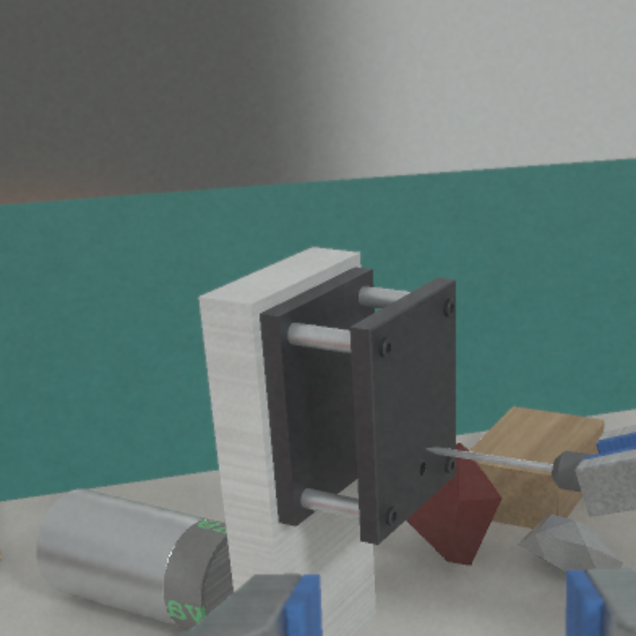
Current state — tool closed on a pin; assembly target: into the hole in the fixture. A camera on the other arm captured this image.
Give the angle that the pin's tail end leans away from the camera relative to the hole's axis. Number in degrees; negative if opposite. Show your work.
If it were straight, the pin would be seen about 66° from end-on
It's seen about 69° from end-on
Its tail end leans 69 - 66 = 3° away from the camera, so its tip points toward the camera
=> 3

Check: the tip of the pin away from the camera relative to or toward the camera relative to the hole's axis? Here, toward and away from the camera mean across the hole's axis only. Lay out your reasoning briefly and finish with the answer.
Tip at (425, 448), hole at (423, 468)
Gap along the axis ≈ 1.1 mm
Pushed straight in, it lands at (421, 448)
Its miss has a component of 4.9 px toward the camera
Scale that way ≈ 1.65 px/mm
Offset = 4.9 / 1.65 = 3.0 mm
=> Toward

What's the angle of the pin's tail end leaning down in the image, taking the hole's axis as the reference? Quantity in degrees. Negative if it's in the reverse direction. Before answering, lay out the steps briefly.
Tip at (425, 448)
30 mm back along its center line: (540, 466)
If it were straight, that would be at (537, 469)
The difference has a component of 4.0 px up in the image
At about 4.19 px/mm, that's 4.0 / 4.19 = 1.0 mm
Its tail end leans asin(1.0 / 30) = 2° that way, so its tip points down in the image
=> -2
